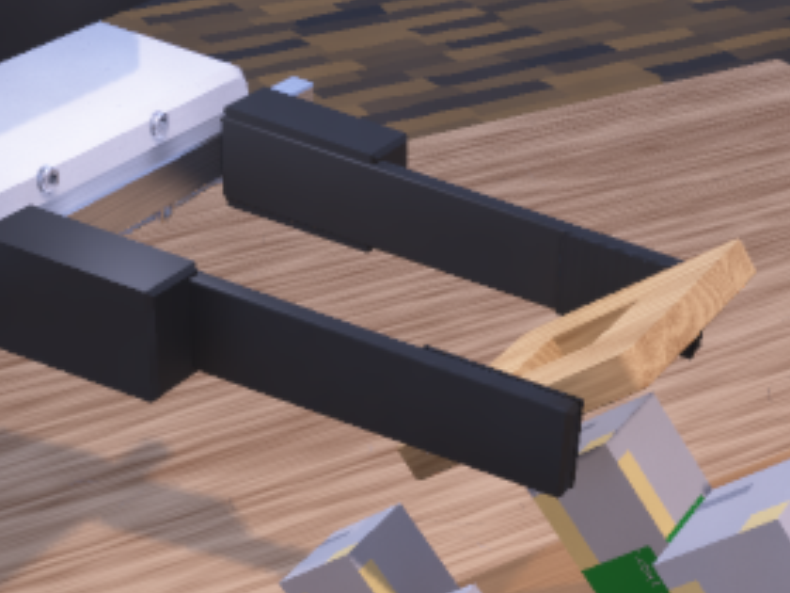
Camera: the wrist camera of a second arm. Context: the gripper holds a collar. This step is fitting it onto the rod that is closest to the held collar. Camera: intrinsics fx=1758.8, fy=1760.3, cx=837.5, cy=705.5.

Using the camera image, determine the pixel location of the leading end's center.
(590, 374)
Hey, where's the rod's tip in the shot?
(586, 435)
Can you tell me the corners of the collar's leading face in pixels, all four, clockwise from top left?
(411, 484), (543, 362), (761, 268), (648, 388)
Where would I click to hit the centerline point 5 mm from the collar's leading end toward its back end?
(577, 351)
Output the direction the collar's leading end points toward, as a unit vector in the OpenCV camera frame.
[0.45, 0.80, 0.39]
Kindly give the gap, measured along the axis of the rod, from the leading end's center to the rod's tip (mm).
8.2 mm
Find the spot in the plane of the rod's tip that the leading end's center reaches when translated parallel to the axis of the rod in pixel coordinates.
(613, 410)
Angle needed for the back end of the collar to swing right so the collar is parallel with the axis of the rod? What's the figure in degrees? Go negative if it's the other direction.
-2
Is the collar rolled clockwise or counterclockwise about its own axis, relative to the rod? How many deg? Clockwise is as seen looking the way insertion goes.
Counterclockwise, 2°
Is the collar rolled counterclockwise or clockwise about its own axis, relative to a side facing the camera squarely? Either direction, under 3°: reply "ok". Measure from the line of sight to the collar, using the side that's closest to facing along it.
Clockwise
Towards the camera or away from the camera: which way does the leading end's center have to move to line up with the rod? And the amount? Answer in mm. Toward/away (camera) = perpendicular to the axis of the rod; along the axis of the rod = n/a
Hard to tell from this view: somewhere between 10.0 mm towards and 1.0 mm away. I'd look again from closer, or from another side.
